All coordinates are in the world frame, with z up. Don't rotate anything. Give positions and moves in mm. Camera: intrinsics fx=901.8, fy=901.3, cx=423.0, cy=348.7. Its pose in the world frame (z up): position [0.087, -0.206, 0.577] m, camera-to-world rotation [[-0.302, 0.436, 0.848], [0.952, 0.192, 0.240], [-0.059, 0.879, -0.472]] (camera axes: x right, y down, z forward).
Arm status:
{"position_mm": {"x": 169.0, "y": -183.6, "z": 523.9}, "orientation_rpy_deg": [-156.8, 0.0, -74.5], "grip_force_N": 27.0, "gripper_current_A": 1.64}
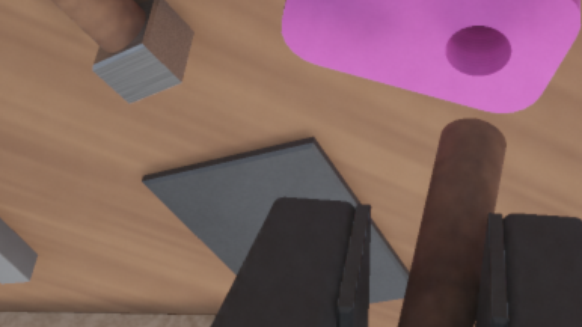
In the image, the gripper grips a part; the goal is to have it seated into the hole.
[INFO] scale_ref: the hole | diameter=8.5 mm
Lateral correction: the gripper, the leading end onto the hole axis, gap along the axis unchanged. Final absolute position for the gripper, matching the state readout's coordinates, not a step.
{"x": 167.9, "y": -183.9, "z": 523.9}
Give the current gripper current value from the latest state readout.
1.64 A
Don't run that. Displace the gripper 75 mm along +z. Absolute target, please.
{"x": 169.0, "y": -183.6, "z": 598.9}
